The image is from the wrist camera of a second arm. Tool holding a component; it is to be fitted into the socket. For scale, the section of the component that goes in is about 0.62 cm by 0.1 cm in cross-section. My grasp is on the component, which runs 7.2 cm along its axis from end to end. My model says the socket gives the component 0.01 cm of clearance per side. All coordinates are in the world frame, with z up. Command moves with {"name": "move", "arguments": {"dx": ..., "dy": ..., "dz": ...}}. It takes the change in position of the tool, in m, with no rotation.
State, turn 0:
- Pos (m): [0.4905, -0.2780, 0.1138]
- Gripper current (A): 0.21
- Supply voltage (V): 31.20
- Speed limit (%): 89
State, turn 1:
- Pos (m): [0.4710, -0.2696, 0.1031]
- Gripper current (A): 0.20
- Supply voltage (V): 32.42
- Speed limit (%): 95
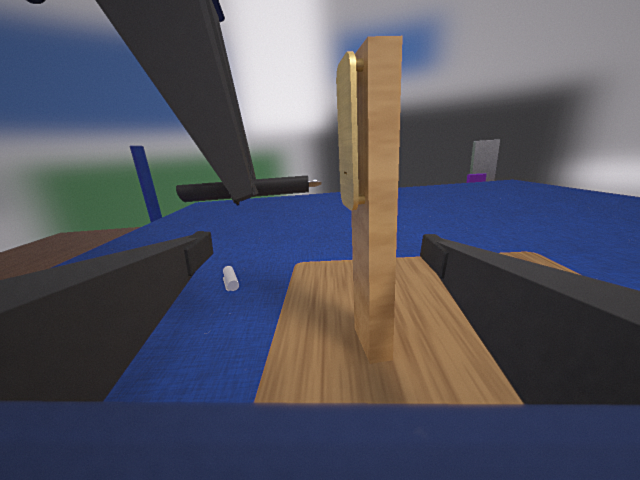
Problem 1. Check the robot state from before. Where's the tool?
[0.4710, -0.2696, 0.1031]
